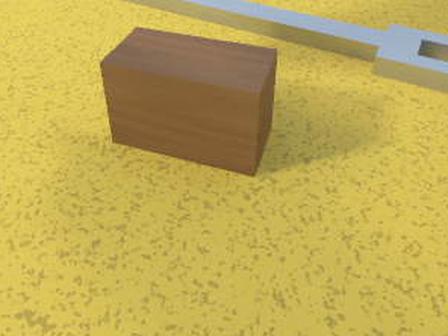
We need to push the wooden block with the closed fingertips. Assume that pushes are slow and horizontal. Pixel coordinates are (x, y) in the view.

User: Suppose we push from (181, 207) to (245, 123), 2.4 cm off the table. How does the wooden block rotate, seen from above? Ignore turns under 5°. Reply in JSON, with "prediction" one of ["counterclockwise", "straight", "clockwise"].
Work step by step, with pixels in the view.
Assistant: In the view, it goes mostly up.
The center of mass is at (192, 97).
The push's line passes right of the center of mass.
Pushing up, right of the center of mass, turns it counterclockwise.
Answer: {"prediction": "counterclockwise"}
